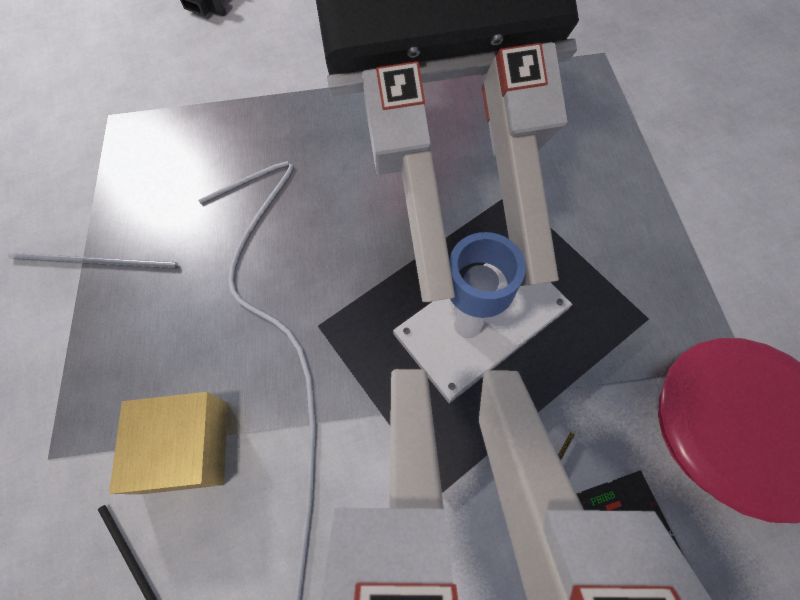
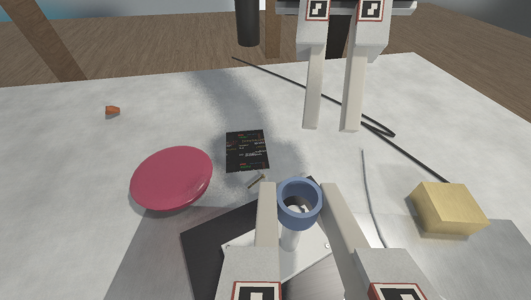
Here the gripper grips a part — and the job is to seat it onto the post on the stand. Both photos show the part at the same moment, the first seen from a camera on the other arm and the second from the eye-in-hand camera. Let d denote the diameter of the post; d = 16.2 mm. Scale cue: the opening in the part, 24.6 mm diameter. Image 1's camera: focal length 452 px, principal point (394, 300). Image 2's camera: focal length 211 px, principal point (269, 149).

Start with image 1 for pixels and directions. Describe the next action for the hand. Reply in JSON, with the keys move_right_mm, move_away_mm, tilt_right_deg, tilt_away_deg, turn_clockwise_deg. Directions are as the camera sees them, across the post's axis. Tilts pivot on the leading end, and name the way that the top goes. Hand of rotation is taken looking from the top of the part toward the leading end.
{"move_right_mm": -0.4, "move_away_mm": 3.3, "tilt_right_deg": 0, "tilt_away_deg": 0, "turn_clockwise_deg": 0}

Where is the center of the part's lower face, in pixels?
(480, 286)

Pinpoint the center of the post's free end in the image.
(481, 280)

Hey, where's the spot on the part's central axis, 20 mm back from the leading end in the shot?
(487, 265)

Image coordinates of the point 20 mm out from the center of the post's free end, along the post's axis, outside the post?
(487, 259)

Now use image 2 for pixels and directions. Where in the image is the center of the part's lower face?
(296, 210)

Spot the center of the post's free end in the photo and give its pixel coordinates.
(295, 214)

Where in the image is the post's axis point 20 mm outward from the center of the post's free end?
(298, 201)

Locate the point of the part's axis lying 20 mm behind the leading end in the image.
(299, 196)

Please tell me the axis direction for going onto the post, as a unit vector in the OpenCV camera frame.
[-0.01, 0.68, 0.73]

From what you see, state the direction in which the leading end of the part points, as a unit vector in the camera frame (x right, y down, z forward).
[-0.01, 0.68, 0.73]

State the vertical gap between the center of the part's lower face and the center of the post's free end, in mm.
1.1 mm

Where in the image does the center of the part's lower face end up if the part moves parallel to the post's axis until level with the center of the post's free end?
(296, 210)

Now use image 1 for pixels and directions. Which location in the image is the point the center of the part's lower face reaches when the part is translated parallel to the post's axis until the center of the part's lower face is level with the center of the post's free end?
(480, 287)

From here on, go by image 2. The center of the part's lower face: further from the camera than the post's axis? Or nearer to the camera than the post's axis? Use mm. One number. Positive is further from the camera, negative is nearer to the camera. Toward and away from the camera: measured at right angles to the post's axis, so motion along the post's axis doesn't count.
3.3
